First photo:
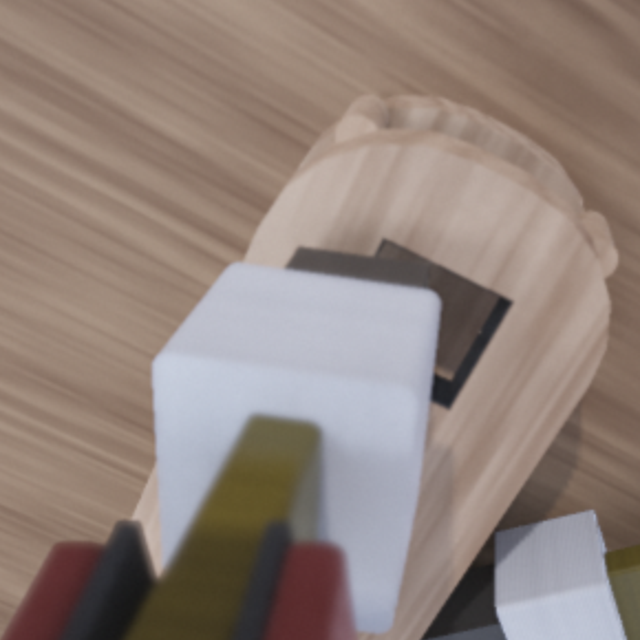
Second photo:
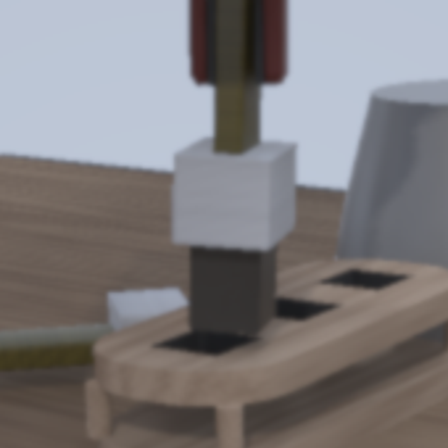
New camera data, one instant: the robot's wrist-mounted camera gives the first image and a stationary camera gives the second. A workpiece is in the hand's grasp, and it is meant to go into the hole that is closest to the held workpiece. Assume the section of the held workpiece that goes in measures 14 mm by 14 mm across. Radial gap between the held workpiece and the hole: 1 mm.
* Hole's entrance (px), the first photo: [418, 328]
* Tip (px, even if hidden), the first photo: [361, 311]
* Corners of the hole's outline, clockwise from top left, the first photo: [384, 240], [510, 302], [448, 407], [328, 353]
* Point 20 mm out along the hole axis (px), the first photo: [403, 418]
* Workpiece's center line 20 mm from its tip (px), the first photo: [322, 407]
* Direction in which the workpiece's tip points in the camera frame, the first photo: [0.05, -0.47, 0.88]
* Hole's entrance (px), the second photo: [206, 342]
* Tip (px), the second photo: [232, 324]
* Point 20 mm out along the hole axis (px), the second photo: [203, 243]
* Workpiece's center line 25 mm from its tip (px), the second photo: [235, 197]
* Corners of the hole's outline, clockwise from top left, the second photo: [150, 346], [197, 328], [262, 337], [216, 356]
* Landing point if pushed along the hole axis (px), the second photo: [233, 347]
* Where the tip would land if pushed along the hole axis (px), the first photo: [366, 294]

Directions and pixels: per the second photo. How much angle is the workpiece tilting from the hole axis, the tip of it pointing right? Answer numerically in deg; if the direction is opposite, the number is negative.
-3

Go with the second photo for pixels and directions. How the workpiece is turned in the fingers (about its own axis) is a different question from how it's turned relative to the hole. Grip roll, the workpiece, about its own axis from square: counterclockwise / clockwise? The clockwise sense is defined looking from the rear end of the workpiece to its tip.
Clockwise

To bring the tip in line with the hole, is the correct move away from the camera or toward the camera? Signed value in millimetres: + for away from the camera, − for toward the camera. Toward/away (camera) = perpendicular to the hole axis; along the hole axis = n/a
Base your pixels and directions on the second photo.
5.0

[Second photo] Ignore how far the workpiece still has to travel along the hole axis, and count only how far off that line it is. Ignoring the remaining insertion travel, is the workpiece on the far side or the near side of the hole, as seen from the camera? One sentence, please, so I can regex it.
It is on the near side.

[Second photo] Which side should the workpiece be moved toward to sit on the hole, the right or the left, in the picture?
left

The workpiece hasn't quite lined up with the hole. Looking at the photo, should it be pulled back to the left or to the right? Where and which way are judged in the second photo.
It should be pulled back to the left.

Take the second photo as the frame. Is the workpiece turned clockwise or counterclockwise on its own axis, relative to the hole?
Counterclockwise

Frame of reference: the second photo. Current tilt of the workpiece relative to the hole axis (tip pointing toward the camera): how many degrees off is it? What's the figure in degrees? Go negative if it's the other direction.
0

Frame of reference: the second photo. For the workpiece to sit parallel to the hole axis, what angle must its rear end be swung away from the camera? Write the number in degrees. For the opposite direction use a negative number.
0

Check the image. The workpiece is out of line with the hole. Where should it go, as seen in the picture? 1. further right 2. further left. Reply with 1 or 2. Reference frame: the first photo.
1
